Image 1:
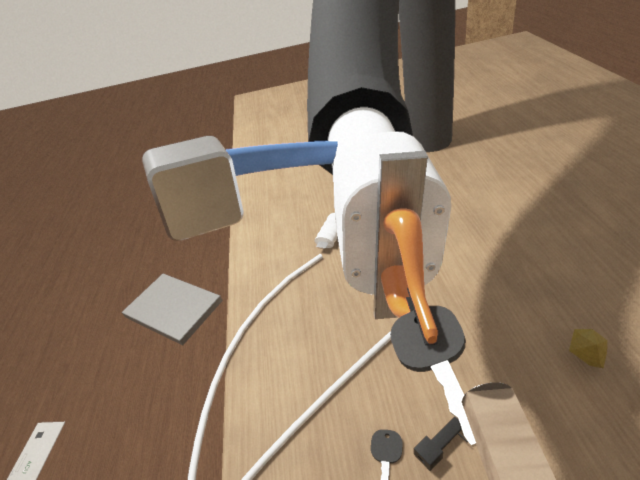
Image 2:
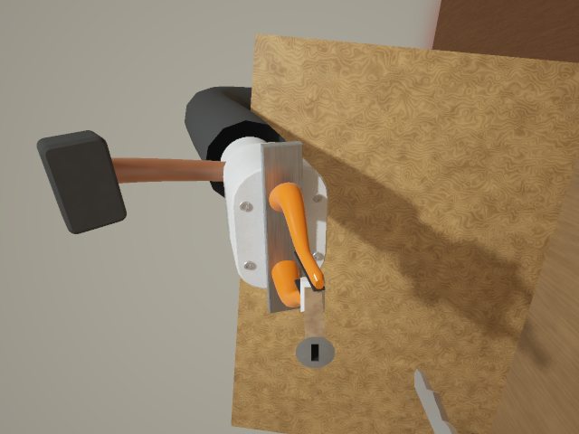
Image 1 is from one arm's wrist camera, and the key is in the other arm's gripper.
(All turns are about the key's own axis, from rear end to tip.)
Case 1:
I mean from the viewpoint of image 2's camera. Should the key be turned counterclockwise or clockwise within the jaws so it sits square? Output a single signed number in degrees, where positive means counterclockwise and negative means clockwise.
18.9
